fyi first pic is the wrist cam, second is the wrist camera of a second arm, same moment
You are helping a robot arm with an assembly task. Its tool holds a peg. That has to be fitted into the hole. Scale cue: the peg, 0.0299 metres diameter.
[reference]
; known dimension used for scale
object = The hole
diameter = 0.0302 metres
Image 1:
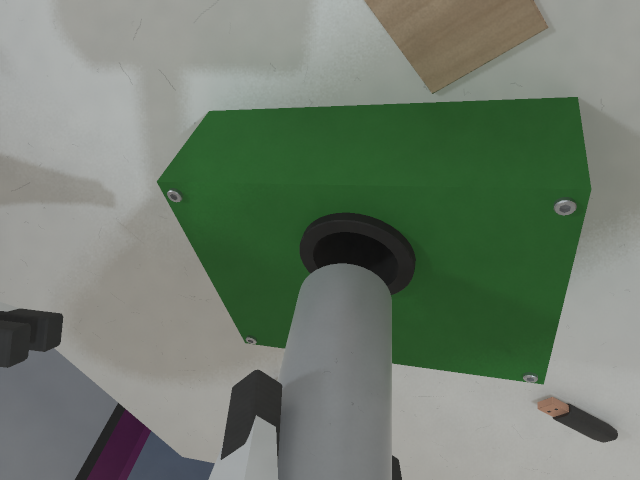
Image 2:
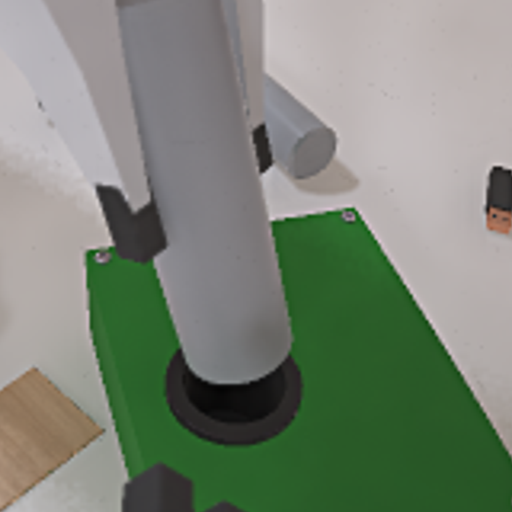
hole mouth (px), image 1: (354, 262)
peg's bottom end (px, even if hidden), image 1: (345, 297)
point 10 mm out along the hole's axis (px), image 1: (348, 285)
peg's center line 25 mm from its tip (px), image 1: (338, 353)
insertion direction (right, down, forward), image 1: [0.27, -0.72, 0.64]
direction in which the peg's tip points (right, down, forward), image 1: [0.13, -0.54, 0.83]
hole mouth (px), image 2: (234, 380)
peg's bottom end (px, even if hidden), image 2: (239, 348)
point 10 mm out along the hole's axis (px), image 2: (237, 359)
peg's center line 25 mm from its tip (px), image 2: (221, 280)
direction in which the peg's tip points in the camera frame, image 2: [0.23, 0.79, 0.57]
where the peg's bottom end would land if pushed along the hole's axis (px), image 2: (234, 380)
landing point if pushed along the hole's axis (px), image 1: (355, 262)
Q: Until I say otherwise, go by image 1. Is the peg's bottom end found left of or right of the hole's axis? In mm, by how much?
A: 0 mm
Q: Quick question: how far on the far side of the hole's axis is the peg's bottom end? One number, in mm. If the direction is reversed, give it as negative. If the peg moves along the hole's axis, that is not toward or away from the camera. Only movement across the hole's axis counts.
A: 0
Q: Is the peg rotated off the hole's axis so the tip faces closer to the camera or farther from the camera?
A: farther
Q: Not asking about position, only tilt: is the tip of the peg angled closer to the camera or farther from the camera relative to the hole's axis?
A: farther
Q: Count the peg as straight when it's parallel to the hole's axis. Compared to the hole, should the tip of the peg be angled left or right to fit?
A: Right.
